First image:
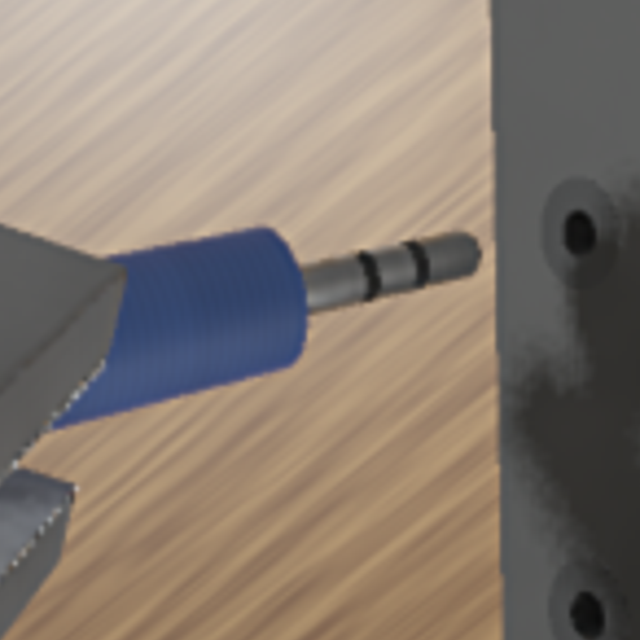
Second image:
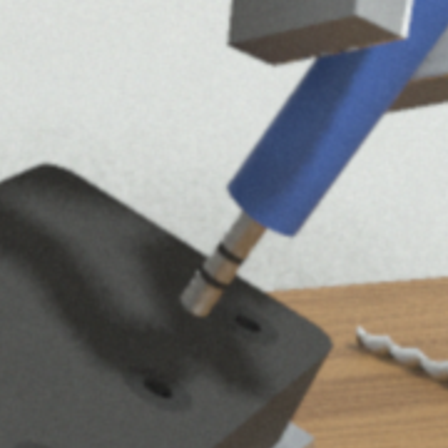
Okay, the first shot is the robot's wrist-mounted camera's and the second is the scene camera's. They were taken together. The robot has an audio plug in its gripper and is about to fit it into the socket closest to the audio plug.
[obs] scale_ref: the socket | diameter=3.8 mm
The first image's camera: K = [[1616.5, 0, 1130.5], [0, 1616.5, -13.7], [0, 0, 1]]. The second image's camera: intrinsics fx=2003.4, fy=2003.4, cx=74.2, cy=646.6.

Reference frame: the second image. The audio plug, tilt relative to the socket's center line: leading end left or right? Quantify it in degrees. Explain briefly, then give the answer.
Leading end at (190, 309)
30 mm back along its center line: (348, 87)
If it were straight, that would be at (312, 70)
The difference has a component of 40.6 px right
At about 9.55 px/mm, that's 40.6 / 9.55 = 4.3 mm
Its rear end leans asin(4.3 / 30) = 8° that way, so its leading end points left
Answer: 8° left
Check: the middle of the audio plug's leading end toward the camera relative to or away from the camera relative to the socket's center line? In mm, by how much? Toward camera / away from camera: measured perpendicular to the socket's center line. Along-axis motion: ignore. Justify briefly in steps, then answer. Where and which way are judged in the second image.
The second image: leading end at (190, 309), socket at (158, 389)
The first image: leading end at (471, 251), socket at (579, 233)
Let g be the gap along the axis, d the offset away from the second image's camera, and s the offset to the right in the second image
s ≈ -0.8 mm
In the second image it looks 9.5 mm out along the axis: 0.9 g + 0.44 d = 9.5
In the first image it looks 0.2 mm across the axis (down is positive): 0.99 d + 0.11 s = 0.2
Solving: g = 10.4 mm, d = 0.3 mm
Answer: 0.3 mm away
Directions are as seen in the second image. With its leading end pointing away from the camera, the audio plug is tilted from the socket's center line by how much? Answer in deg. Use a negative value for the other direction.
-4
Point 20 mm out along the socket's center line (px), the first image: (341, 266)
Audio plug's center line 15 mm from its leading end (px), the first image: (255, 301)
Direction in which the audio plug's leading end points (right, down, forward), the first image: [0.59, -0.08, 0.80]
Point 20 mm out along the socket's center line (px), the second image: (233, 241)
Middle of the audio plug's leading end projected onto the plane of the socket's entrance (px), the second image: (152, 384)
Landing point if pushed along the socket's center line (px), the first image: (587, 235)
